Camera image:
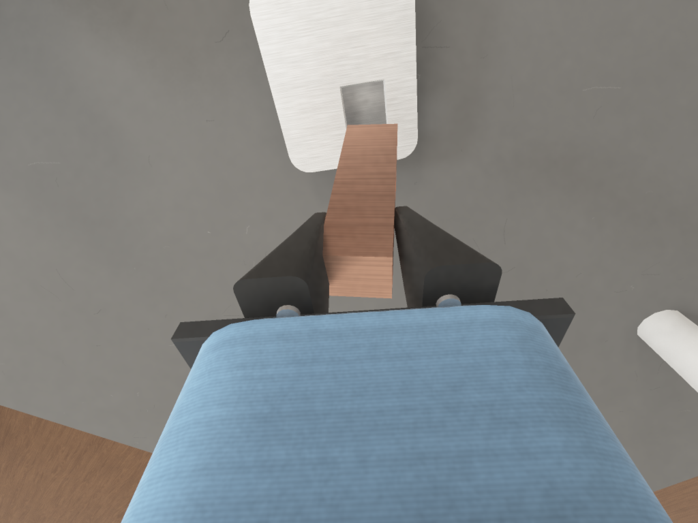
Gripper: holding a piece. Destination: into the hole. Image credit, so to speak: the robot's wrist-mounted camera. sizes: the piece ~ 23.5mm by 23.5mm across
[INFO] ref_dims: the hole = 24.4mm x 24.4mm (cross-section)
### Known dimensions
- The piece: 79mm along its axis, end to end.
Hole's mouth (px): (364, 107)
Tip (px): (373, 147)
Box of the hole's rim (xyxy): [341, 81, 386, 131]
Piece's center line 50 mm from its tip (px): (364, 217)
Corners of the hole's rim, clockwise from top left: (341, 88), (383, 81), (386, 125), (347, 131)
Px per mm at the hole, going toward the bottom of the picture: 1.8
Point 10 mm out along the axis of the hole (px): (365, 111)
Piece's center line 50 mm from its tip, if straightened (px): (382, 189)
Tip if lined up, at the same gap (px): (369, 128)
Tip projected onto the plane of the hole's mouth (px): (368, 123)
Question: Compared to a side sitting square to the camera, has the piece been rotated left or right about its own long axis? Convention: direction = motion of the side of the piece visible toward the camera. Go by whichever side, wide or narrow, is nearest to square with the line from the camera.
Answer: Left
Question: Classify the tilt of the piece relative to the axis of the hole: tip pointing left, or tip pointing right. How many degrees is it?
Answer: Right, 7 degrees
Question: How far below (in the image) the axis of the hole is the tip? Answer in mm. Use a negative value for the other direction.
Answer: 9.0
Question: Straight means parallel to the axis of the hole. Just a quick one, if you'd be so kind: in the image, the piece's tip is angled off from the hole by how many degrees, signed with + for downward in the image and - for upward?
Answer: -15°
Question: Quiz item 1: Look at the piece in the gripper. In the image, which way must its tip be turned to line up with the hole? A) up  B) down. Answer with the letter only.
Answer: B
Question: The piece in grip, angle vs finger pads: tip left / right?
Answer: Right
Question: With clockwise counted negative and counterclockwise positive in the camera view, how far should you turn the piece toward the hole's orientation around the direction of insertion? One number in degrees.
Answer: +4°
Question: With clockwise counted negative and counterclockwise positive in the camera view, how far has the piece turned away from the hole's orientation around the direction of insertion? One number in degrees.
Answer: -4°
